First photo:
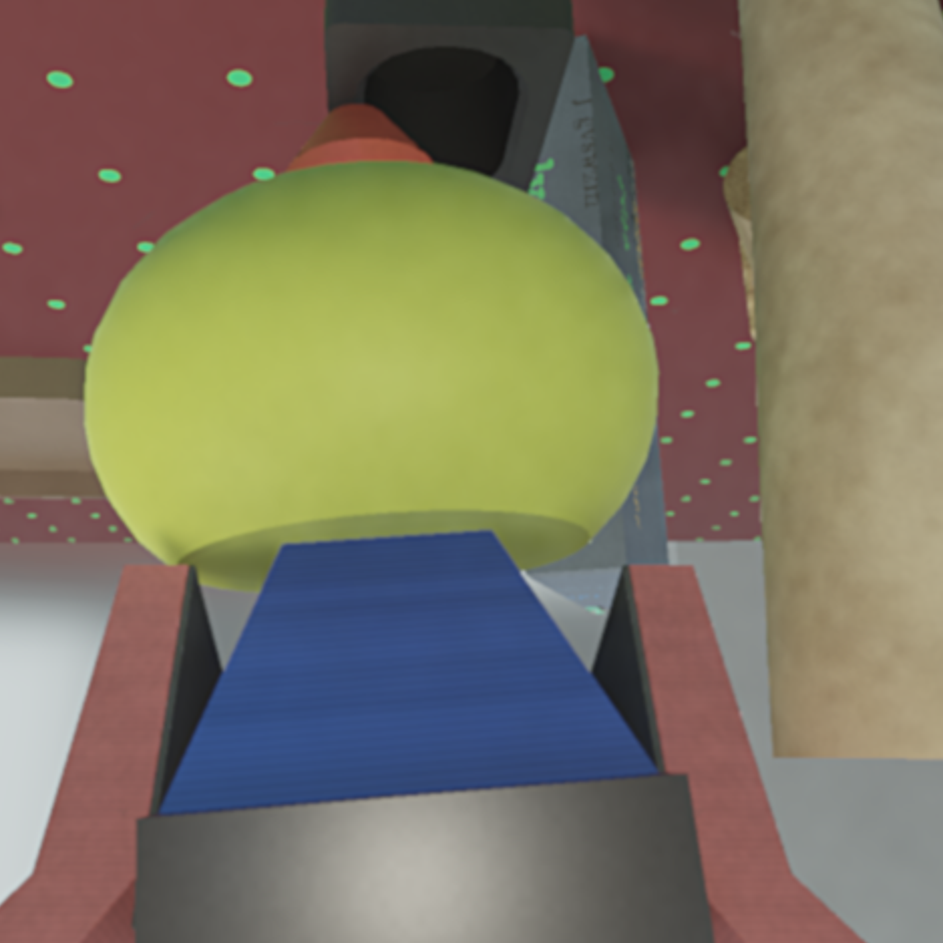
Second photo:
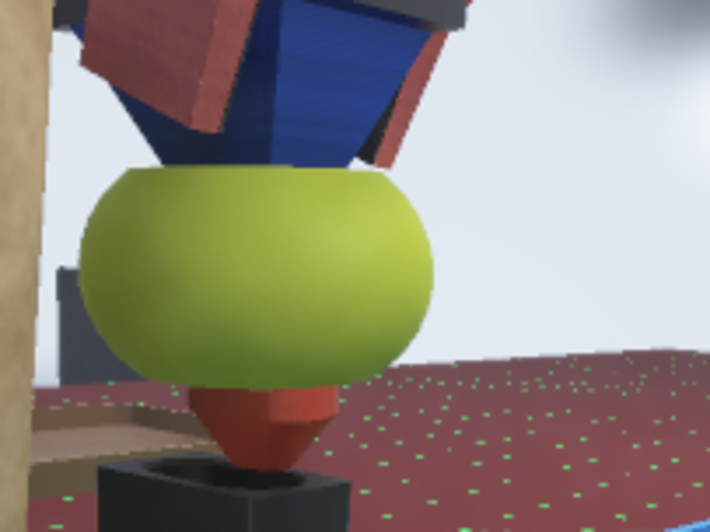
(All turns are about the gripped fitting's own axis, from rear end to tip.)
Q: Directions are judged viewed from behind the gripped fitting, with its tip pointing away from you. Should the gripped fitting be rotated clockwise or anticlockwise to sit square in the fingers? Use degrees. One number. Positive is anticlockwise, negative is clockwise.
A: 2

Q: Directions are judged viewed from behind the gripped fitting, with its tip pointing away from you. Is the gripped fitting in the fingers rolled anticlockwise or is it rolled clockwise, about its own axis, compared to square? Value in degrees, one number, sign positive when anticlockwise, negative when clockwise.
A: -2

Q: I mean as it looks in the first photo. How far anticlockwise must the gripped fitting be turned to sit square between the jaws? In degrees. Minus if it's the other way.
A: 2
